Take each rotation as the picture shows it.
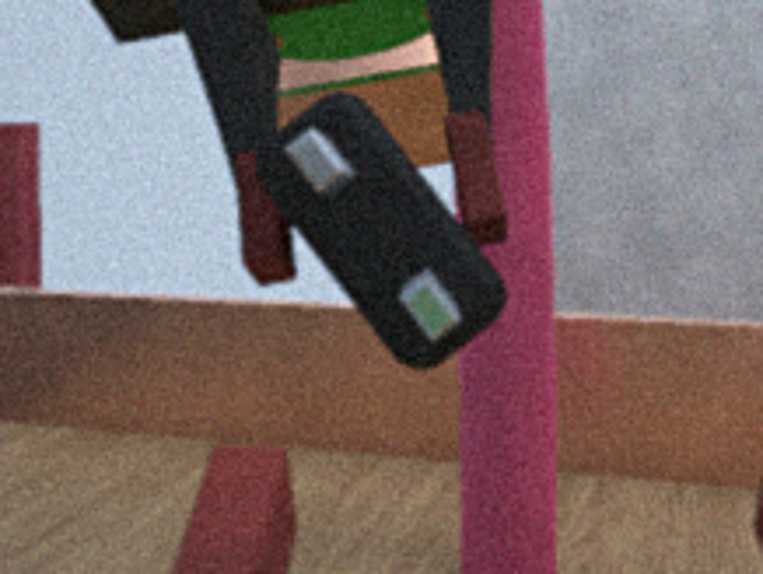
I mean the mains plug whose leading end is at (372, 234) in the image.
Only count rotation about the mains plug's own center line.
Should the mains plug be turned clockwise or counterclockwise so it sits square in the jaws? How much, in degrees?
Clockwise, 27.3°
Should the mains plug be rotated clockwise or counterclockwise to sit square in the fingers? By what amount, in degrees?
Clockwise, 27.3°
